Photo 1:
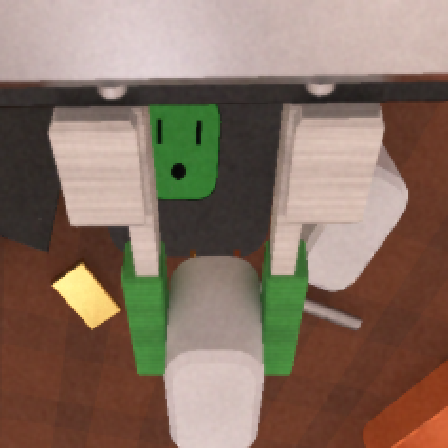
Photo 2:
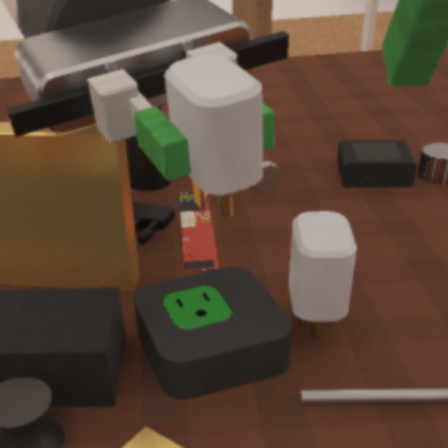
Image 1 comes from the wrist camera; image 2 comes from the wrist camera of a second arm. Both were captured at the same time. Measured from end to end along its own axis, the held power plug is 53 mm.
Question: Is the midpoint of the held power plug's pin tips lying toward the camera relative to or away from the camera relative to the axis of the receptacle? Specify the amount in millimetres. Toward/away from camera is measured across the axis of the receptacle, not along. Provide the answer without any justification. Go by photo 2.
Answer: 7.6 mm toward
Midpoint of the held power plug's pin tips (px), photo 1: (214, 275)

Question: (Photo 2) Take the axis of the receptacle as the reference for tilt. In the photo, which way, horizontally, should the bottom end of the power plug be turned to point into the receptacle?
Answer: Left
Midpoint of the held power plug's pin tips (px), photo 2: (220, 207)
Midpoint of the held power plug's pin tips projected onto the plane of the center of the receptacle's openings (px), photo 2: (221, 315)
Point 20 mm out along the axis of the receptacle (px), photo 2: (195, 268)
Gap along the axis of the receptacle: 52.6 mm

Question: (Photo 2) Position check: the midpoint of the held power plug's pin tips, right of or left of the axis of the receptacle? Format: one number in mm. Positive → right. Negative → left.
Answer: +10.9

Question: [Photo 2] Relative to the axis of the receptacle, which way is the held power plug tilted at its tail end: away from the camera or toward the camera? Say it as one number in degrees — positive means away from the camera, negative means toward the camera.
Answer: -8

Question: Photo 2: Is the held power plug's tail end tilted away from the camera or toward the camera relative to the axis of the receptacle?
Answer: Toward

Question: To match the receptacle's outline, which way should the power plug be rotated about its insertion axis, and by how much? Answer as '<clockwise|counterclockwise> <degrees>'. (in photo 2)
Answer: clockwise 4

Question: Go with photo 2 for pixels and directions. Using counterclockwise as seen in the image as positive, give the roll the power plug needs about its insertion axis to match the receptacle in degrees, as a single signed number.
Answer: -4
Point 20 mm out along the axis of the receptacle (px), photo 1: (182, 180)
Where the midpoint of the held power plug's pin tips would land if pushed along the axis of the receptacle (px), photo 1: (200, 188)
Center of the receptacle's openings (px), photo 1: (178, 151)
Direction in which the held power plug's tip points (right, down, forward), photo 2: [0.12, 0.72, 0.69]
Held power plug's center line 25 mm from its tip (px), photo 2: (216, 149)
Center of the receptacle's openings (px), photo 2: (196, 305)
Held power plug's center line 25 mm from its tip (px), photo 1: (214, 335)
